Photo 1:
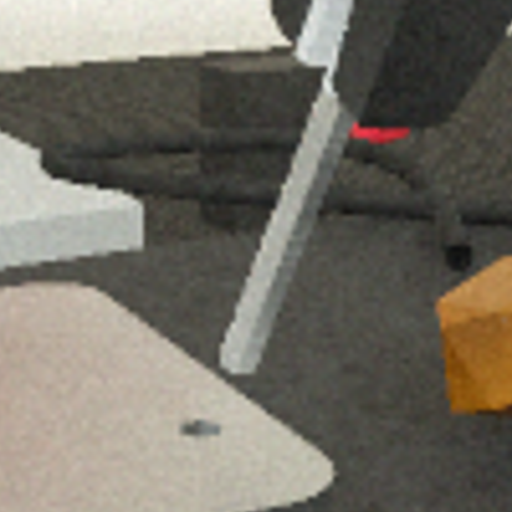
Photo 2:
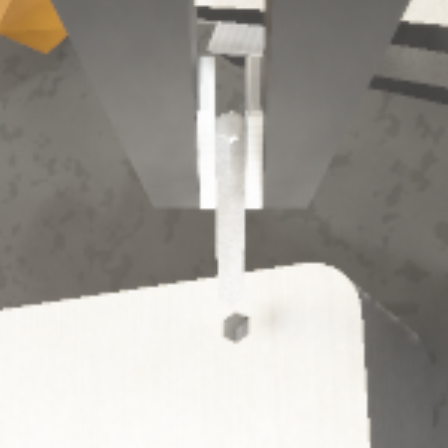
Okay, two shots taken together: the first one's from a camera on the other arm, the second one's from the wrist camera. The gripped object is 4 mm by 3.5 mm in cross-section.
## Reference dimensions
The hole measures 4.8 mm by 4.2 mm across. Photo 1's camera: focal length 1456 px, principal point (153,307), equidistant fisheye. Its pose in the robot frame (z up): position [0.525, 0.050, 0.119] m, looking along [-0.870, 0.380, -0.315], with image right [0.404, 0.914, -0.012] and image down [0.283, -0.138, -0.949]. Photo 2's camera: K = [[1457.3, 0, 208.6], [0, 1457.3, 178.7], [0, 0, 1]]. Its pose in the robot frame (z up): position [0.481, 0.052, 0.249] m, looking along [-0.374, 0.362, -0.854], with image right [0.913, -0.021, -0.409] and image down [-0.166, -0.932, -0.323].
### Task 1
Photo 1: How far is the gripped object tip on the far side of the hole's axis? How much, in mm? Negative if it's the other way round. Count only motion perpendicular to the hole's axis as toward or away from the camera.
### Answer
-1
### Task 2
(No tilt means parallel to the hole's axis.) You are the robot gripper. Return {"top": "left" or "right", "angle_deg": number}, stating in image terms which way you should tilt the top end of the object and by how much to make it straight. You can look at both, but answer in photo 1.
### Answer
{"top": "left", "angle_deg": 17}
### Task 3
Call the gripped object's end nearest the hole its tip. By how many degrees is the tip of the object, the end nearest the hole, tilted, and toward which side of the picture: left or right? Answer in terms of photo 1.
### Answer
17° to the left
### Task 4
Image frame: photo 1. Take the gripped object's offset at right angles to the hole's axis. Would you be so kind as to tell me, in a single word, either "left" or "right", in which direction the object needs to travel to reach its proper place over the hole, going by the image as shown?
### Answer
left
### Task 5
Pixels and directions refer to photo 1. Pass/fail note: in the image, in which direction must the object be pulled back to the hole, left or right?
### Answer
Left
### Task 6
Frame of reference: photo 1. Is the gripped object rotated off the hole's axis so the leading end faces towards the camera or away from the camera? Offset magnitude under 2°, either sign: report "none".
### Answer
away
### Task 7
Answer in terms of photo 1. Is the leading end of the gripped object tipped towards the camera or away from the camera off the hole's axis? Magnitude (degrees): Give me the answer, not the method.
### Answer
away, 18°
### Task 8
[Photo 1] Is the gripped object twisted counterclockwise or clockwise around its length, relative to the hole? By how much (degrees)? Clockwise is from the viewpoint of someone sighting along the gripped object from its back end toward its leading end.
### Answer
Can't tell exactly from this view: probably between 7° clockwise and 21° counterclockwise. A closer look or another angle would help.
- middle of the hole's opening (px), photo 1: (200,429)
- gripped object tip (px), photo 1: (235,364)
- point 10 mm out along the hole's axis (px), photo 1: (200,335)
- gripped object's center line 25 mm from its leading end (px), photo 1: (318,154)
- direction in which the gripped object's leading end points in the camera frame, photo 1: [-0.26, 0.77, 0.58]
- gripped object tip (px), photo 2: (230,293)
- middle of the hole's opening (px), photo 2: (236,327)
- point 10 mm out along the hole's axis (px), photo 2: (207,310)
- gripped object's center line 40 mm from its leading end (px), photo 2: (230,153)
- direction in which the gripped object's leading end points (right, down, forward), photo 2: [0.01, 0.48, 0.88]
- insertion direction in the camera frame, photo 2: [0.41, 0.32, 0.85]
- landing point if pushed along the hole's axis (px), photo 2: (250,306)
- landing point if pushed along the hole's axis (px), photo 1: (235,432)
